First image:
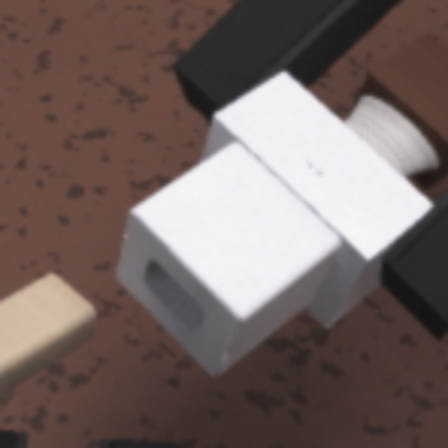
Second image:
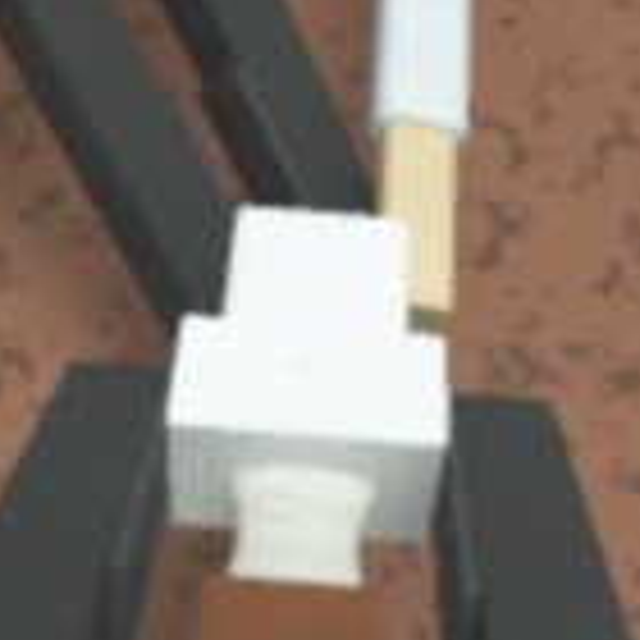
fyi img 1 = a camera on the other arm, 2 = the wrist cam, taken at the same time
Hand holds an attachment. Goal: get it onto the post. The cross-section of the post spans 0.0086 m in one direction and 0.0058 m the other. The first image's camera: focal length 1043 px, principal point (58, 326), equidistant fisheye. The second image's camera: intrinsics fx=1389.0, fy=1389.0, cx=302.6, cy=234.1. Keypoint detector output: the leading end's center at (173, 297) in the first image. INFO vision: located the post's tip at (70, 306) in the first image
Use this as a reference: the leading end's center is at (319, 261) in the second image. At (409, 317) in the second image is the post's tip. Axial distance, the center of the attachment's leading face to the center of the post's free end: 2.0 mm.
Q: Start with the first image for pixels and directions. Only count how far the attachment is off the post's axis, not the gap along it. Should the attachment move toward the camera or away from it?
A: away
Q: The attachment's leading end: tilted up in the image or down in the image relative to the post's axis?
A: Down
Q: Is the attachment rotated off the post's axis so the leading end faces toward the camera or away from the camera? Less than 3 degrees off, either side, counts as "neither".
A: Away
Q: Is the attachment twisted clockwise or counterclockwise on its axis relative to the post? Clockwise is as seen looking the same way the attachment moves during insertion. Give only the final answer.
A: Counterclockwise
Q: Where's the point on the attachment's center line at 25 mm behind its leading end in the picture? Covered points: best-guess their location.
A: (325, 186)
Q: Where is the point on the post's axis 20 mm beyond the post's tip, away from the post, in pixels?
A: (185, 238)
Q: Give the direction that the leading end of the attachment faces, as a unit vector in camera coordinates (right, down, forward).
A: [-0.77, 0.54, -0.35]
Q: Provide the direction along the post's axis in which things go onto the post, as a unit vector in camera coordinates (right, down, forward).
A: [-0.75, 0.45, -0.49]
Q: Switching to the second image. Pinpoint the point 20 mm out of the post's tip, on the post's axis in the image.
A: (403, 482)
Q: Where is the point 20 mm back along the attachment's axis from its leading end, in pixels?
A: (307, 417)
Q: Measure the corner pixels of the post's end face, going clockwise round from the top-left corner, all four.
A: (379, 297), (455, 311), (438, 336), (365, 322)
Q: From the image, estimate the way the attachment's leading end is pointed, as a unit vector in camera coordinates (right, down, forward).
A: [0.07, -0.72, 0.69]
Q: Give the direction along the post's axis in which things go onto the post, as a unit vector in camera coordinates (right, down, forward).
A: [0.08, -0.82, 0.56]
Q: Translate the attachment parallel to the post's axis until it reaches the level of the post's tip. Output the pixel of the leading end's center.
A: (321, 244)
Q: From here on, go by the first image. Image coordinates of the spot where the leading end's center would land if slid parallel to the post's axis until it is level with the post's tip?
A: (160, 305)
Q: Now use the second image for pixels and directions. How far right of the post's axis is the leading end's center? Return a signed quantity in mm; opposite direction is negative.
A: -10.0
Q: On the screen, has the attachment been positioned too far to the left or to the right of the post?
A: It has been positioned too far to the left.
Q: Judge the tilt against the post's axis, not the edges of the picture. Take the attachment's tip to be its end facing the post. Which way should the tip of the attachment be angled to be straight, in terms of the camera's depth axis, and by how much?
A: Toward the camera, 10°
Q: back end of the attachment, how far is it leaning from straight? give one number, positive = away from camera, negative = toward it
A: -10°
